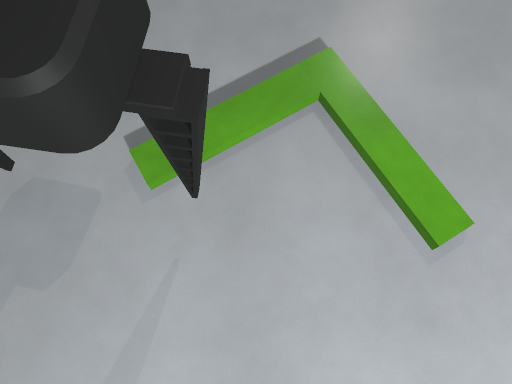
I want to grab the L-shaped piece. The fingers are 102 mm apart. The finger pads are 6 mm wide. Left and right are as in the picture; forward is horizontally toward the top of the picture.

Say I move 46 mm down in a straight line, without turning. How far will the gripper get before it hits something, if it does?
About 35 mm
